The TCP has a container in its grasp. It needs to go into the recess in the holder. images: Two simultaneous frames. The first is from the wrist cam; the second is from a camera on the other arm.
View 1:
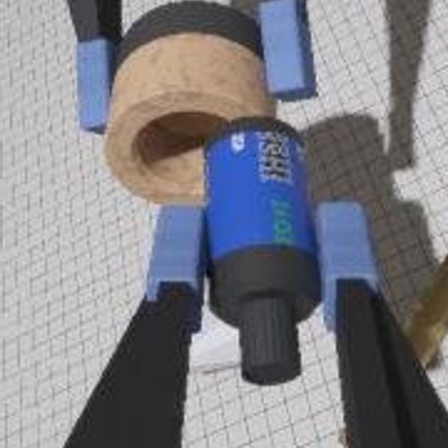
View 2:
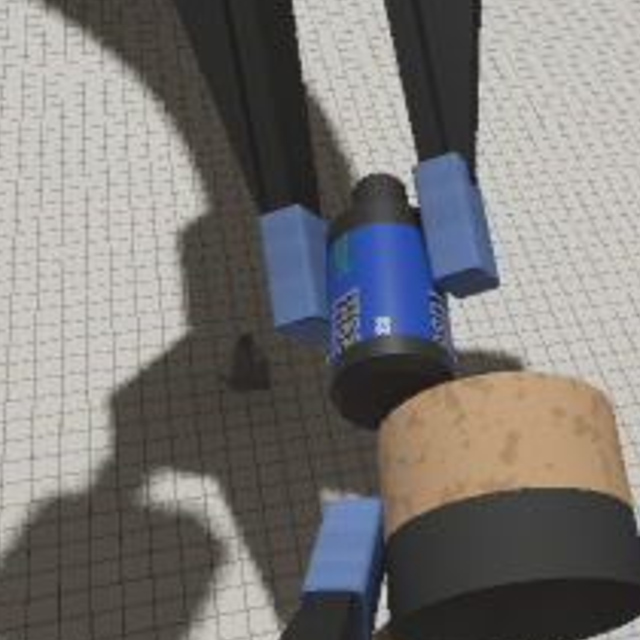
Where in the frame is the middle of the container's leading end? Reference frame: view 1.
x=252, y=140
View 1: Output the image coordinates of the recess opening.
x=192, y=154
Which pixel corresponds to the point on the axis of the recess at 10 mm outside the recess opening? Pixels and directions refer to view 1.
x=190, y=187
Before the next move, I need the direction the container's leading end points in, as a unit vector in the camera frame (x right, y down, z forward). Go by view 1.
[-0.08, -0.76, 0.64]
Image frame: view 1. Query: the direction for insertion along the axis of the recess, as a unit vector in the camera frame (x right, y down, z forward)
[-0.04, -0.68, 0.74]
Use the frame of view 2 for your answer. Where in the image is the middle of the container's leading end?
x=395, y=402
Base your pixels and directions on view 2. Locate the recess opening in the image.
x=496, y=430
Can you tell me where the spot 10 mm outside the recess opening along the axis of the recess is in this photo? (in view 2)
x=489, y=379
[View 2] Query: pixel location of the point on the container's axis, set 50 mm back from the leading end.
x=380, y=201
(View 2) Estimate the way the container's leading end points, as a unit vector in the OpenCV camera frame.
[0.13, 0.79, -0.60]
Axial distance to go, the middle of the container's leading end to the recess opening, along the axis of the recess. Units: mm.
5.3 mm
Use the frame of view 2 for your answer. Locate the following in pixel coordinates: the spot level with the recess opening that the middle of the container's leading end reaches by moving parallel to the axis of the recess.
x=397, y=430
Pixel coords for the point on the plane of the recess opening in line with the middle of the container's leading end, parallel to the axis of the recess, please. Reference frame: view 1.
x=252, y=124
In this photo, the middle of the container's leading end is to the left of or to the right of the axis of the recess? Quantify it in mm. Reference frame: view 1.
Right, 13.7 mm
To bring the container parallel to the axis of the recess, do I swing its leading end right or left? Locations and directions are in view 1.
Right
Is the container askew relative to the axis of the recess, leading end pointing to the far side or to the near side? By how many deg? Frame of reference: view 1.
Near side, 7 degrees
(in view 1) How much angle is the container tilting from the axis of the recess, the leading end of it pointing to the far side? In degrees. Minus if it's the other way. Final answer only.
-7
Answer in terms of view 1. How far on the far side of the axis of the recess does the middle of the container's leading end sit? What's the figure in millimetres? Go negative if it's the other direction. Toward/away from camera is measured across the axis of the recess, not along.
-10.4
